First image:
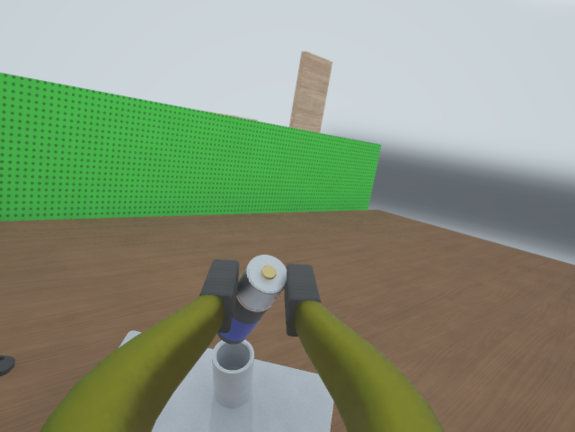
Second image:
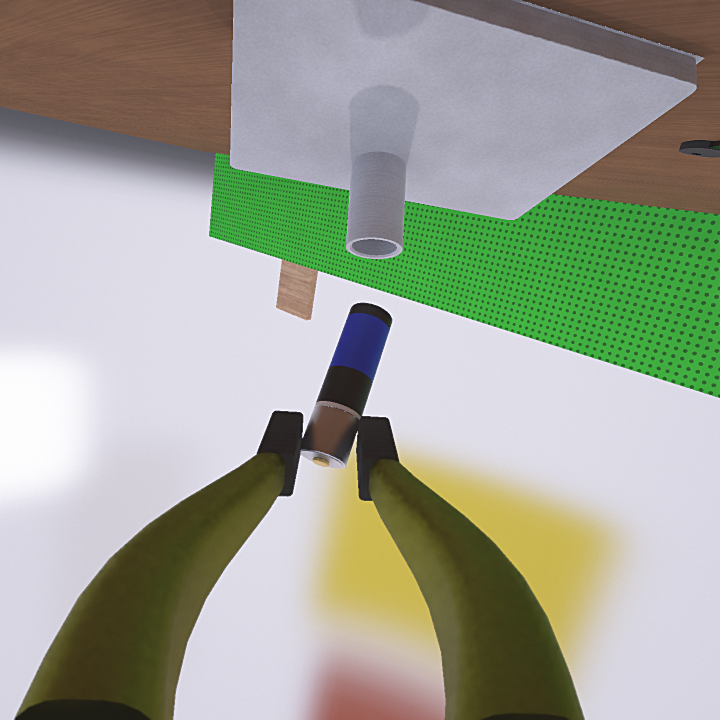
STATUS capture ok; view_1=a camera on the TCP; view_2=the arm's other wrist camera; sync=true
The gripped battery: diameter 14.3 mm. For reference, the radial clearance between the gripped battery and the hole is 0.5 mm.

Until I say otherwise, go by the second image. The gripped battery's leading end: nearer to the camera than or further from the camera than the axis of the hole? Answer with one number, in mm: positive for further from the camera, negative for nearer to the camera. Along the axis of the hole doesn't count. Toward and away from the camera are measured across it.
-3.3

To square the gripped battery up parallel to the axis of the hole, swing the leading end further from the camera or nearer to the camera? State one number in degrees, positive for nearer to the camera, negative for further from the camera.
17

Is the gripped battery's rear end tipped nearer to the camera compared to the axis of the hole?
yes

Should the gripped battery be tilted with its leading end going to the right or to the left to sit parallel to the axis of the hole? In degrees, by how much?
14 deg left

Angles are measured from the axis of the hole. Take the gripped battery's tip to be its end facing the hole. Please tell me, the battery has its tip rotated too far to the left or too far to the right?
Too far to the right.
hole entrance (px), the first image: (233, 354)
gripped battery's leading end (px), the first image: (232, 327)
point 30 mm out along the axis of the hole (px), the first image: (233, 311)
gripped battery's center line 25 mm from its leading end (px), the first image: (248, 303)
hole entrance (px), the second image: (374, 248)
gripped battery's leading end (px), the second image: (371, 314)
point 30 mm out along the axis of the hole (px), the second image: (369, 335)
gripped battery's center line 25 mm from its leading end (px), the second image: (348, 382)
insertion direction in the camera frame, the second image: [0.06, -0.99, 0.15]
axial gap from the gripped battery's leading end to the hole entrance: 23.8 mm
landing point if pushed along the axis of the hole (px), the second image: (375, 245)
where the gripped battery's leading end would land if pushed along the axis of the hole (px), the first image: (232, 361)

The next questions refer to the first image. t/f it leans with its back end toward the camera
true

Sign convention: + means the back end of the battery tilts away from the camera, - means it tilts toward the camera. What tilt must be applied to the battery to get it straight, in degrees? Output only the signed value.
+17
